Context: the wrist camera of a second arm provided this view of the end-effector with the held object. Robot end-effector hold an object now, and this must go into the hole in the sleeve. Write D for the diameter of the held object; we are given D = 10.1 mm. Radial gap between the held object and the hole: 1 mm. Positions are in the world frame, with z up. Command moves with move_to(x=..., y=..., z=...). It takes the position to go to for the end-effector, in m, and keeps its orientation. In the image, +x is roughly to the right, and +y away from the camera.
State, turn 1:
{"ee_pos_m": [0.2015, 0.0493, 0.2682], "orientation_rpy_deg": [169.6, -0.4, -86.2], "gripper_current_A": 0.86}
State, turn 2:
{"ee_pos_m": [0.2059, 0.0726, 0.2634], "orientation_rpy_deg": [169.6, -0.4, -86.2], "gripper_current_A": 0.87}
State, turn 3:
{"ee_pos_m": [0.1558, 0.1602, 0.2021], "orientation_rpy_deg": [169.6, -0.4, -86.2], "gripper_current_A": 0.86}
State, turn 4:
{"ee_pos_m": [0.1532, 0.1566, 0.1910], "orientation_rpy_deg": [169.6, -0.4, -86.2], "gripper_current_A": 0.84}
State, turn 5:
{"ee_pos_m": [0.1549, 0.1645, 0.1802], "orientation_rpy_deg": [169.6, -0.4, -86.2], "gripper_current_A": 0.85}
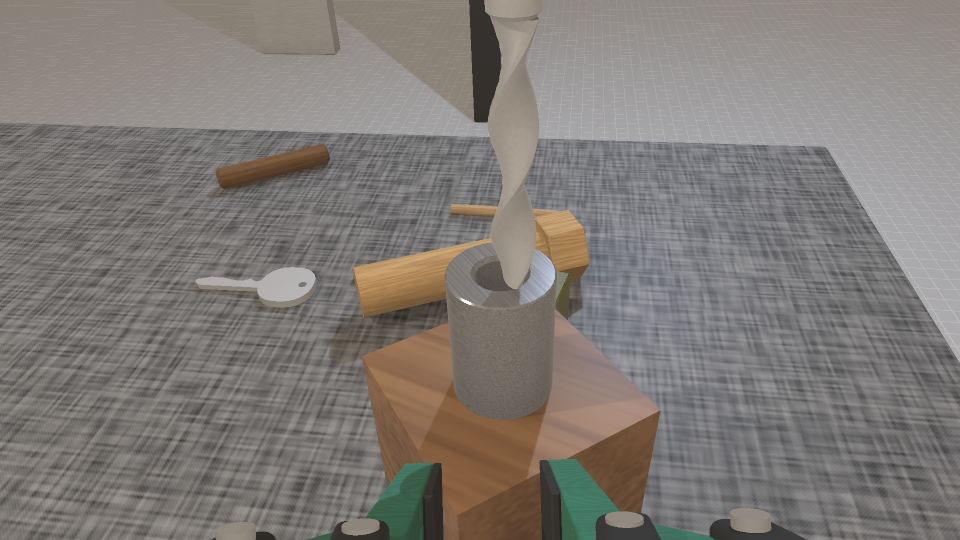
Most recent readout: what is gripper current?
0.85 A

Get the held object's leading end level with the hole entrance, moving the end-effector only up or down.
move_to(x=0.1549, y=0.1645, z=0.1779)

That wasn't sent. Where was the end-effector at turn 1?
[0.2015, 0.0493, 0.2682]

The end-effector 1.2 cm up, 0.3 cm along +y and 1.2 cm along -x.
move_to(x=0.1429, y=0.1675, z=0.1922)
